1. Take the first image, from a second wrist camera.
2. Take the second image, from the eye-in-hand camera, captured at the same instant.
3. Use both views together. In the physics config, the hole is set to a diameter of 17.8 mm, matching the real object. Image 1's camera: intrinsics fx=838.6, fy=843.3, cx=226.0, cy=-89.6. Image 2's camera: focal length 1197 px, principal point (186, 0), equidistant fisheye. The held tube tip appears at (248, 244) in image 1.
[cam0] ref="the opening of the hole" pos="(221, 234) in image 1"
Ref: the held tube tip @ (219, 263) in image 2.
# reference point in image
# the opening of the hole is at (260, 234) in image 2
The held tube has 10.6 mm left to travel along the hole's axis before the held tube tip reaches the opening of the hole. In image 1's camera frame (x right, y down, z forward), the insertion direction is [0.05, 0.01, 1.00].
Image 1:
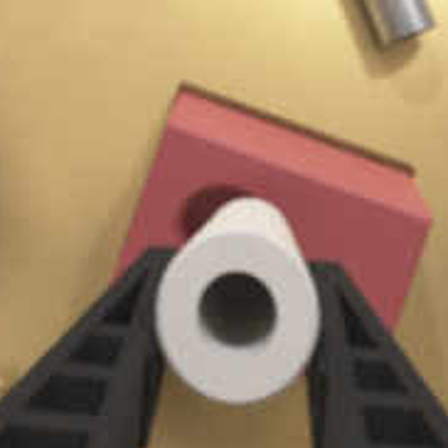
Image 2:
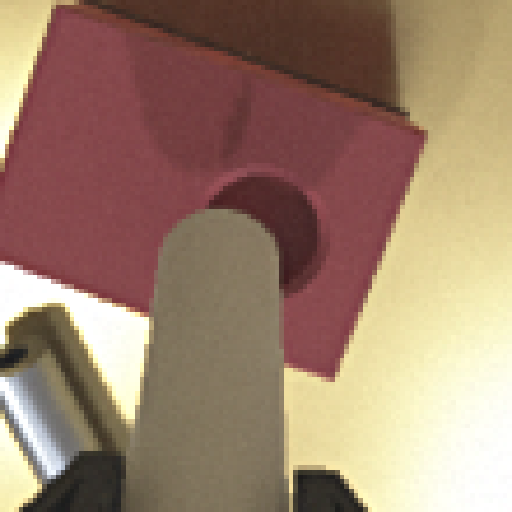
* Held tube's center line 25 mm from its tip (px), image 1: (246, 257)
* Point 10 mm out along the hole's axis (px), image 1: (219, 253)
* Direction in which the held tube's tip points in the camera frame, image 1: [0.04, 0.29, 0.96]
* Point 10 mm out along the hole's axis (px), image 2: (261, 247)
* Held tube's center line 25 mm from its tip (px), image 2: (213, 358)
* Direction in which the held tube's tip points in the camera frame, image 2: [0.05, -0.27, 0.96]
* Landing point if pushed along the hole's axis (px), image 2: (220, 248)
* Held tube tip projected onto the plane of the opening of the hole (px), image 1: (249, 224)

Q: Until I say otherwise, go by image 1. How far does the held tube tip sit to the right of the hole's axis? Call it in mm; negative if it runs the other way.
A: 5.7

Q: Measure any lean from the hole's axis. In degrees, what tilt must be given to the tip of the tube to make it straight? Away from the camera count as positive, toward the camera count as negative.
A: -16°

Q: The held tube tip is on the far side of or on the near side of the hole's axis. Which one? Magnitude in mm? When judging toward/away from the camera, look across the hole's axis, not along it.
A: 2.7 mm to the near side

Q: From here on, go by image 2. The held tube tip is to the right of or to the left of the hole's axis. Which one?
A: Left

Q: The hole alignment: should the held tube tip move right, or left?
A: Right
